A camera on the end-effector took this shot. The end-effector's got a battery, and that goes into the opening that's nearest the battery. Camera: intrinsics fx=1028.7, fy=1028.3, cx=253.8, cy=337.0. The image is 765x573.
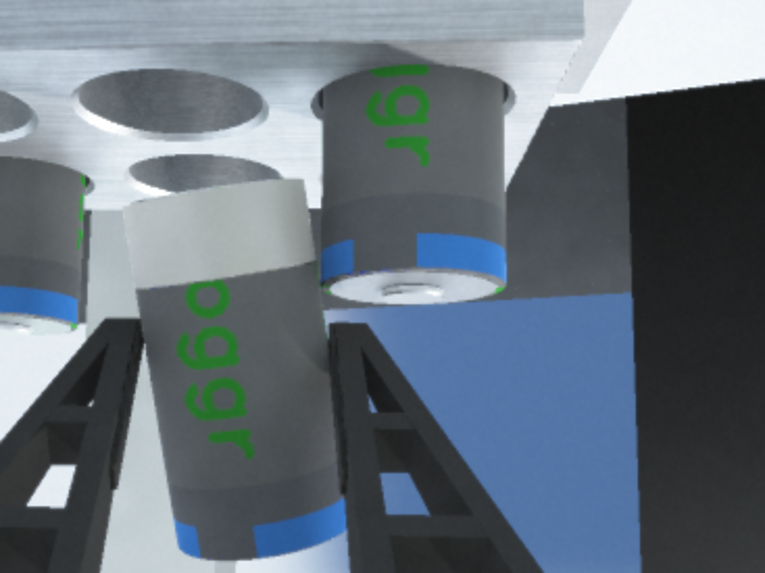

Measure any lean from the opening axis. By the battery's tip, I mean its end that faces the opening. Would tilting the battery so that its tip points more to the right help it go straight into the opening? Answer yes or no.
yes
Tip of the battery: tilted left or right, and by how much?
Left by 11°
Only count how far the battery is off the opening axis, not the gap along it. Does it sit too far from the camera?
No.
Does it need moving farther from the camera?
Yes.
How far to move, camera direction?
6.4 mm away from the camera.
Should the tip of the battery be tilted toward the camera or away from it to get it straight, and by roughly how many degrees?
Away from the camera, 14°
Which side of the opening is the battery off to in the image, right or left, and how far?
Right, 6.5 mm
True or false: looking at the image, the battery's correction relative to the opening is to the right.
False
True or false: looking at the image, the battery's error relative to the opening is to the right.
True
